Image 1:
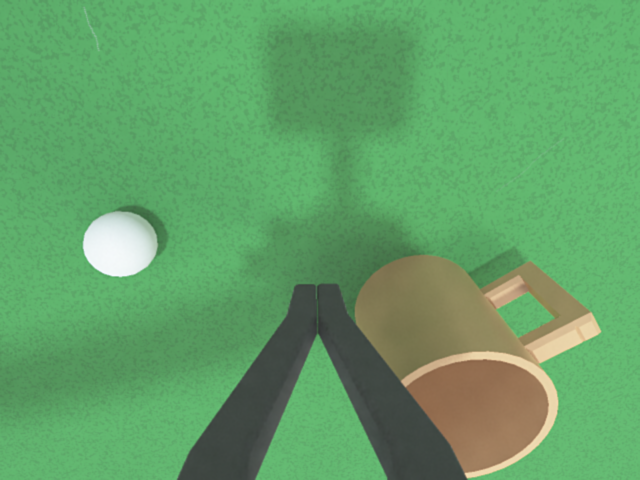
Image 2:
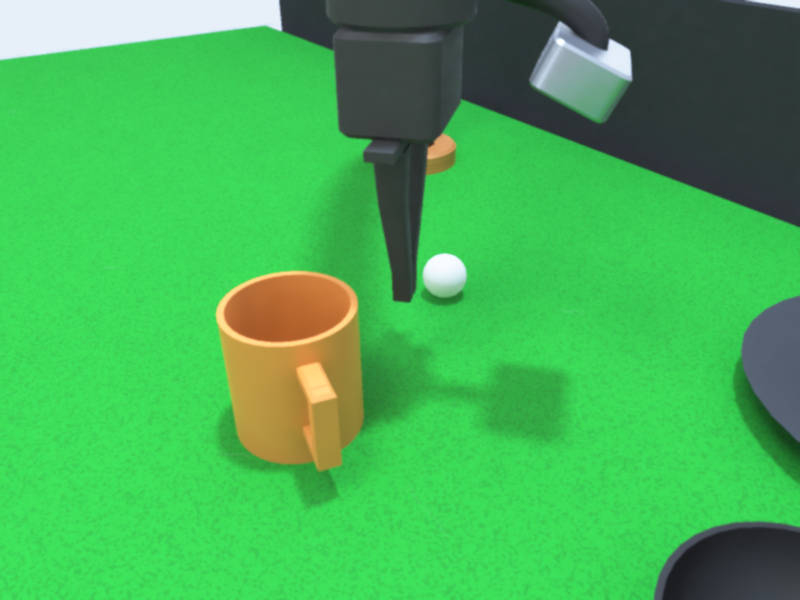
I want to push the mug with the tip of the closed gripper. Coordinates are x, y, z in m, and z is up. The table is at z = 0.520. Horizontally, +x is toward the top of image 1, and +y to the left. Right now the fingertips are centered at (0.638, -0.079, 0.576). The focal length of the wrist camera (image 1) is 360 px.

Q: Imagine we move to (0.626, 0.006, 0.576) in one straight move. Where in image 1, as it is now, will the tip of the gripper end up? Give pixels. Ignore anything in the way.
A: (109, 322)

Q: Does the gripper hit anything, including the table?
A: No.
